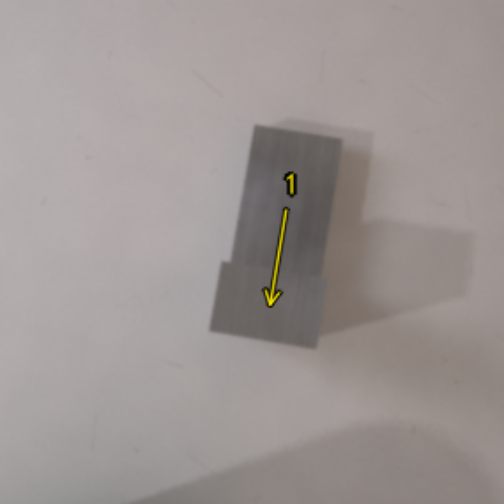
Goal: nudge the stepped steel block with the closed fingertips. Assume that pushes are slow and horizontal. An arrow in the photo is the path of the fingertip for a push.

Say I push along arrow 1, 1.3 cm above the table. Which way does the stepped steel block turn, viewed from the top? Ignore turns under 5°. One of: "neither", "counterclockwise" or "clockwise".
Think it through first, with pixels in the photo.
The push goes from [286, 209] to [270, 304].
In the photo, it goes mostly down.
The center of mass is at [276, 264].
The push's line passes through the center of mass.
Pushing down, through the center of mass, slides it with almost no turn.
Answer: neither
